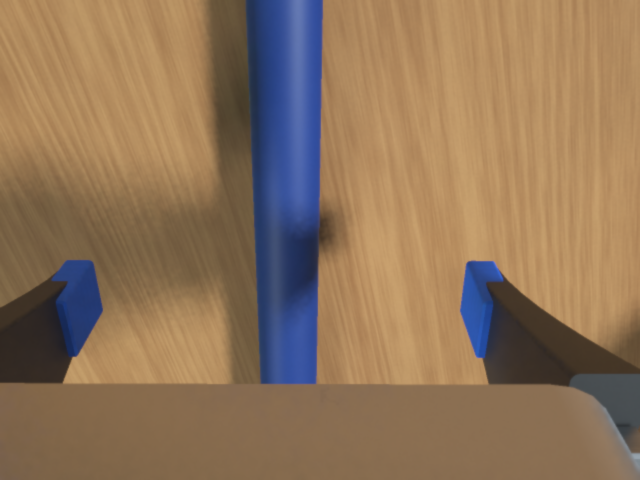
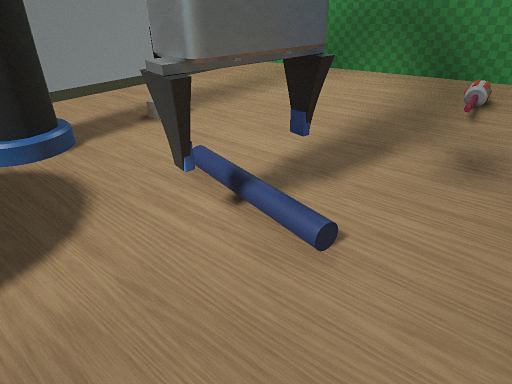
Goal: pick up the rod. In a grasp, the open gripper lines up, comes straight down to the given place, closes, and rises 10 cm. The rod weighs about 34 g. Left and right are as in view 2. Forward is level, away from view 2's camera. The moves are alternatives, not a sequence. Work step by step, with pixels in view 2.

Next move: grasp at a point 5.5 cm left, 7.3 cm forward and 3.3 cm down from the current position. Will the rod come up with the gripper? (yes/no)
Open fingertips: (143, 167) and (229, 144)
Their height above the table: 0.5 cm
Way in: clear.
Between the pads: nothing. They close 0.9 cm to the side of it.
Answer: no

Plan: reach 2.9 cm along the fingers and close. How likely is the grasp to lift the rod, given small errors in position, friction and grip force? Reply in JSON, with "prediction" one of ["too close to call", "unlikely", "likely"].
Open fingertips: (195, 207) and (295, 170)
Their height above the table: 0.9 cm
Way in: clear.
The fingers overlap it by 0.9 cm from their tips.
Width at the pads: 1.7 cm
Once gripped, the pads press on it about 5° from head-on.
Weight: about 34 g
Center of mass: (248, 187), 0.2 cm horizontally from the middle of where it's gripped
The pads can hold that.
Answer: {"prediction": "likely"}

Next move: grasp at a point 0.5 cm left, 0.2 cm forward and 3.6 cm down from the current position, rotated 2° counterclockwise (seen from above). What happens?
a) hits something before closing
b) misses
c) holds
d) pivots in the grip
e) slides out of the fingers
Open fingertips: (191, 215) and (287, 177)
Their height above the table: 0.2 cm
Way in: clear.
The fingers overlap it by 1.5 cm from their tips.
Width at the pads: 1.7 cm
Once gripped, the pads press on it head-on.
Weight: about 34 g
Center of mass: (248, 187), 0.3 cm horizontally from the middle of where it's gripped
The pads can hold that.
Answer: c

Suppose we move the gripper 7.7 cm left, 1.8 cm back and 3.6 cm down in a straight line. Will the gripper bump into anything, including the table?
Path of the gripper's tip: (248, 148) to (134, 213)
Height above the table: 3.8 cm to 0.2 cm
After 5.0 cm, a finger hits the rod at (231, 165).
Answer: Yes

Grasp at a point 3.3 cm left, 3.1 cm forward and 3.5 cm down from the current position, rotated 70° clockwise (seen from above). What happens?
Open fingertips: (170, 166) and (253, 190)
Their height above the table: 0.3 cm
Way in: a finger hits the rod at (248, 175).
Answer: A finger hits the rod on the way in.

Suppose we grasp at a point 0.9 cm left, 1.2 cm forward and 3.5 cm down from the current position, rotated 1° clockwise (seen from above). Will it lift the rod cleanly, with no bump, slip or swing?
Open fingertips: (184, 205) and (282, 171)
Their height above the table: 0.4 cm
Way in: clear.
The fingers overlap it by 1.4 cm from their tips.
Width at the pads: 1.7 cm
Once gripped, the pads press on it head-on.
Weight: about 34 g
Center of mass: (248, 187), 1.4 cm horizontally from the middle of where it's gripped
The pads can hold that.
Answer: Yes

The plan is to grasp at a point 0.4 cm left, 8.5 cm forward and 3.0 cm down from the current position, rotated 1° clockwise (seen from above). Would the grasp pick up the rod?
Open fingertips: (205, 156) and (283, 134)
Their height above the table: 0.9 cm
Way in: a finger hits the rod at (204, 149).
Answer: No.

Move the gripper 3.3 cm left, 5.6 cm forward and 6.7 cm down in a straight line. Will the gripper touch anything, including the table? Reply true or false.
Path of the gripper's tip: (248, 148) to (214, 196)
Height above the table: 3.8 cm to -2.9 cm
After 5.5 cm, a finger hits the table at (173, 202).
Answer: true
